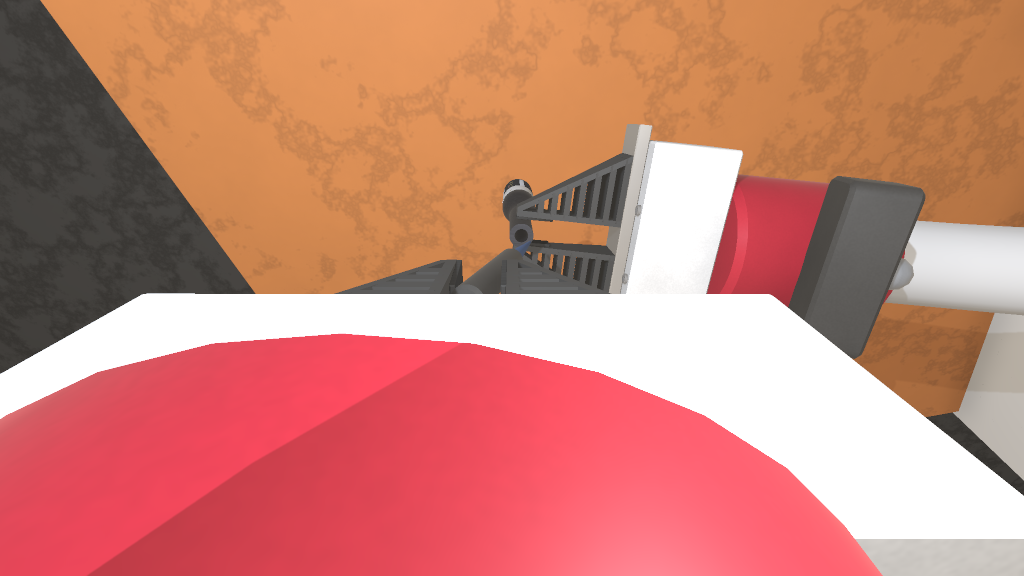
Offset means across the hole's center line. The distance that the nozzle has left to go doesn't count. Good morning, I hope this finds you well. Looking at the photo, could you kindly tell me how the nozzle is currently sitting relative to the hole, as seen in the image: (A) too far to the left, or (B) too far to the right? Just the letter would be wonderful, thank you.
B
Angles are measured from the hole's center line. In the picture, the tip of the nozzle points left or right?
right
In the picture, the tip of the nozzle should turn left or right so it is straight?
left
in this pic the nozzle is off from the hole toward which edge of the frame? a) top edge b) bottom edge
b
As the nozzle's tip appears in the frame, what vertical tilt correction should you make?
Tip tilted up
